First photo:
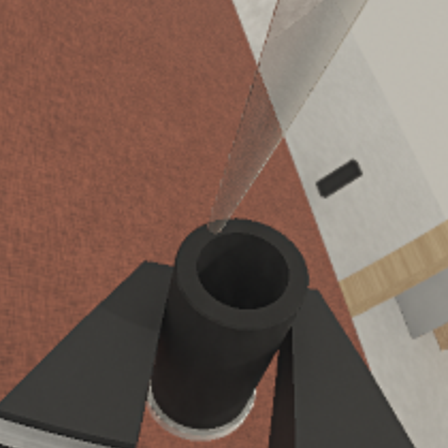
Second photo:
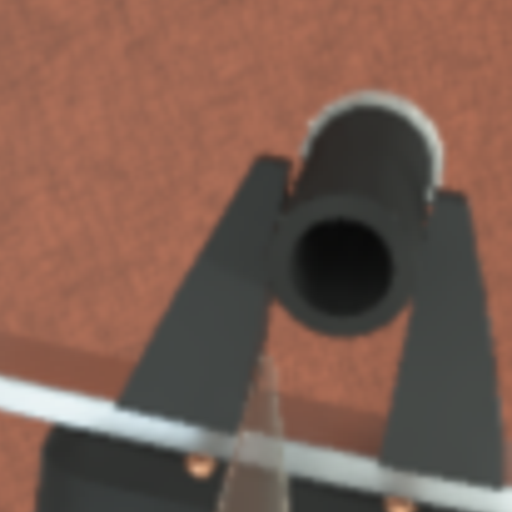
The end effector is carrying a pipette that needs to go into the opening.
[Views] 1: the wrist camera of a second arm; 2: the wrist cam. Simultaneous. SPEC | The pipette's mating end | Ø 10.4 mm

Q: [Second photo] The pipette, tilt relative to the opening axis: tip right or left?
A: left

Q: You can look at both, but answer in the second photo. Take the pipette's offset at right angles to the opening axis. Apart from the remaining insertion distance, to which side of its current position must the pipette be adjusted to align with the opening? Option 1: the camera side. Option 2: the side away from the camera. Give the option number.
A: 1

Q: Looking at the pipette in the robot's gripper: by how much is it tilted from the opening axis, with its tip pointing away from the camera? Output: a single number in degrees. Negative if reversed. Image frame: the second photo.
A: -0.5

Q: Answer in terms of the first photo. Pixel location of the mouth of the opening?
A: (243, 269)

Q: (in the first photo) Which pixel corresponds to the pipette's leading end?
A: (214, 227)

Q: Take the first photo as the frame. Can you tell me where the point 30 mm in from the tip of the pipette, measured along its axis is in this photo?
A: (287, 72)

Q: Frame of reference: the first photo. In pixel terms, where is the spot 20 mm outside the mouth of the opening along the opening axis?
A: (268, 197)

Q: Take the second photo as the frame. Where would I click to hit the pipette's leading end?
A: (266, 359)

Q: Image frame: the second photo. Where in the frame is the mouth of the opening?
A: (341, 267)

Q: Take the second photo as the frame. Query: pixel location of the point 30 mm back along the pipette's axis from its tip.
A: (257, 469)

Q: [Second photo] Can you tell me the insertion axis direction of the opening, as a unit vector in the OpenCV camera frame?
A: [0.22, -0.33, 0.92]

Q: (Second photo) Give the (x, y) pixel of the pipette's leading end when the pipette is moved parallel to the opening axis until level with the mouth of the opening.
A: (286, 305)

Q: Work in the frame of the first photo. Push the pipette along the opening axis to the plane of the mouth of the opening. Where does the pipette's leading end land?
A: (194, 299)

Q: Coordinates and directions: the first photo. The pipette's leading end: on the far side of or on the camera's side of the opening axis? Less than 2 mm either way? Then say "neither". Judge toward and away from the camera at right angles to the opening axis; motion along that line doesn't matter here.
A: camera's side

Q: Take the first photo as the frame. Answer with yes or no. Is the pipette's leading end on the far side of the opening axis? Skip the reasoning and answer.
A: no
